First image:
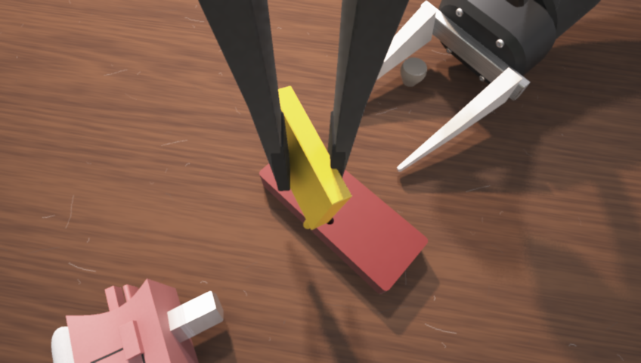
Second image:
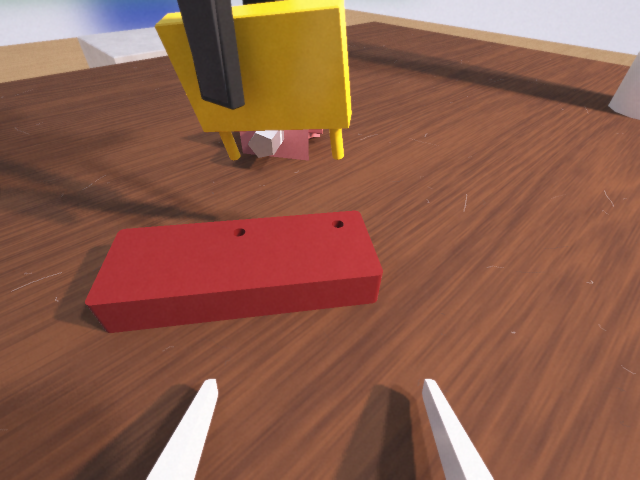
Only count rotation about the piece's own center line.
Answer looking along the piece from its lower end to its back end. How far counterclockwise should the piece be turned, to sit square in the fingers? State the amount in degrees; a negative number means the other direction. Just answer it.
26
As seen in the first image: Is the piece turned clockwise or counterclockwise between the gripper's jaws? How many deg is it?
Counterclockwise, 26 degrees
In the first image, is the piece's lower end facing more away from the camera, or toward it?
Away
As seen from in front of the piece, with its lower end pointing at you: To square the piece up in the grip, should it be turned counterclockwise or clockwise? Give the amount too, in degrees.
Counterclockwise, 26 degrees
